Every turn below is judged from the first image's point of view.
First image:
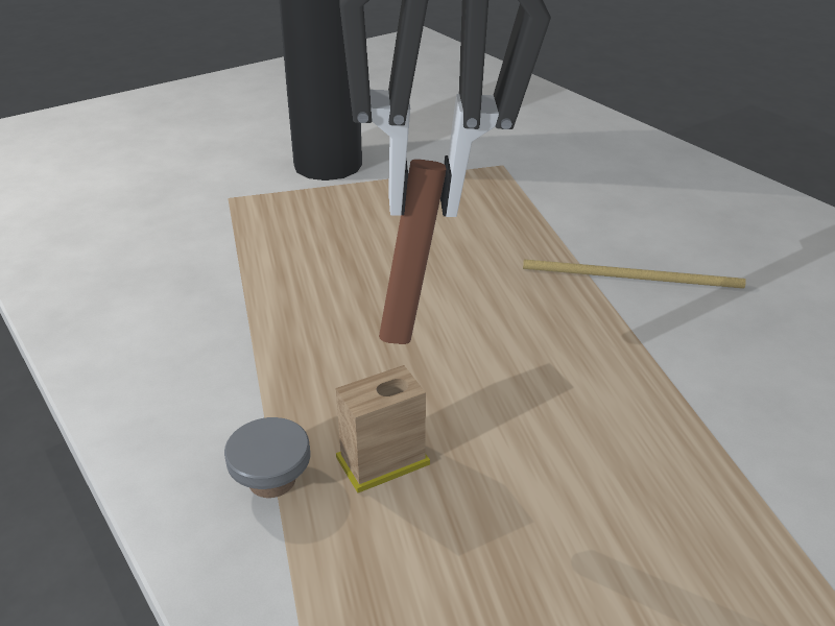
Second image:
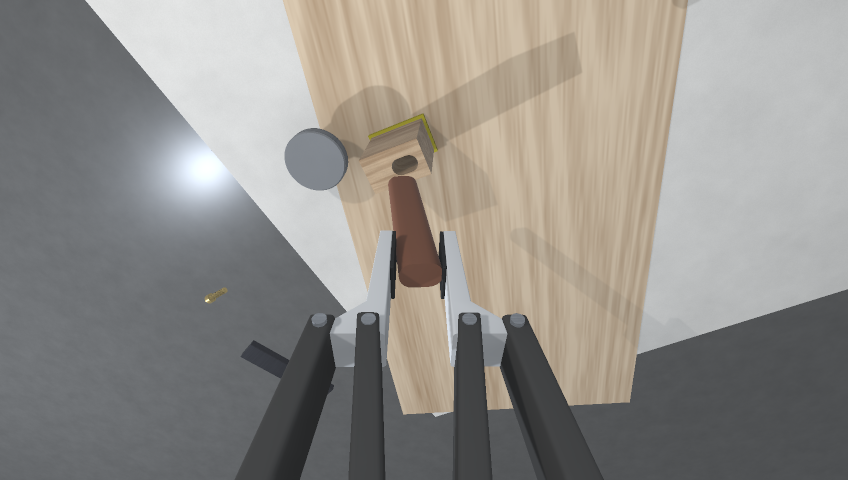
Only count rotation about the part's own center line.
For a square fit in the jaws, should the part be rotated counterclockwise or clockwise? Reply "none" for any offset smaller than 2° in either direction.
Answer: none
